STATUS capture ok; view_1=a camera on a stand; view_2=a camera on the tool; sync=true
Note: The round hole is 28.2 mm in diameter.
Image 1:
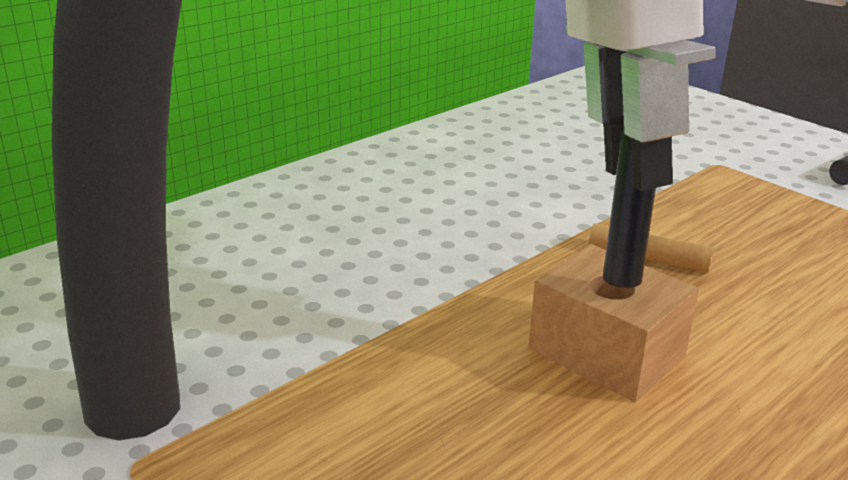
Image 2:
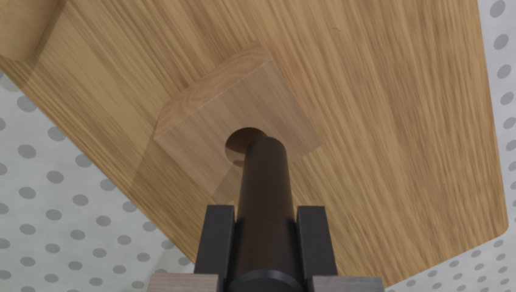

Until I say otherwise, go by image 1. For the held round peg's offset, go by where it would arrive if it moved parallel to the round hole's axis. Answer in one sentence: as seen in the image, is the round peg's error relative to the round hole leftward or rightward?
Its error is rightward.
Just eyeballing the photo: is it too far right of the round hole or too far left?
It's too far right.
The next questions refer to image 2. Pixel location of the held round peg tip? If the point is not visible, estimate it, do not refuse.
(265, 154)
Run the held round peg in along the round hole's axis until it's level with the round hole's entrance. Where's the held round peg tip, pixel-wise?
(263, 146)
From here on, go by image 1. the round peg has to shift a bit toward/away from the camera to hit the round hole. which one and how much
away, 7.8 mm
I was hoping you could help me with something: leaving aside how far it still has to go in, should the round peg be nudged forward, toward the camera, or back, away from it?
back
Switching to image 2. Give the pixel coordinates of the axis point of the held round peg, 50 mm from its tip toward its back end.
(265, 202)
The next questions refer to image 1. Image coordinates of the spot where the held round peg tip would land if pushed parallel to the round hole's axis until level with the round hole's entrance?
(619, 295)
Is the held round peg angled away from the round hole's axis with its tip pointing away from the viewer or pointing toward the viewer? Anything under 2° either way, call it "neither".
toward
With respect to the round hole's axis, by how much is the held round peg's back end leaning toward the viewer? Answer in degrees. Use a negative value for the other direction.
-11
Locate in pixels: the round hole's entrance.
(612, 287)
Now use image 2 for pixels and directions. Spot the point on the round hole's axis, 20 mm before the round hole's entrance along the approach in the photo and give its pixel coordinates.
(252, 165)
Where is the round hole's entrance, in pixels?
(247, 148)
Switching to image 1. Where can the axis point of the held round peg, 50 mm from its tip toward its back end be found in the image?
(632, 203)
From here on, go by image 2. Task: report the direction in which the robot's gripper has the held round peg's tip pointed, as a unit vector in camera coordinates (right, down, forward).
[0.02, -0.41, 0.91]
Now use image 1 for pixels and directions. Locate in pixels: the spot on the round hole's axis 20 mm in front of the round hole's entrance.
(616, 259)
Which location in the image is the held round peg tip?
(621, 281)
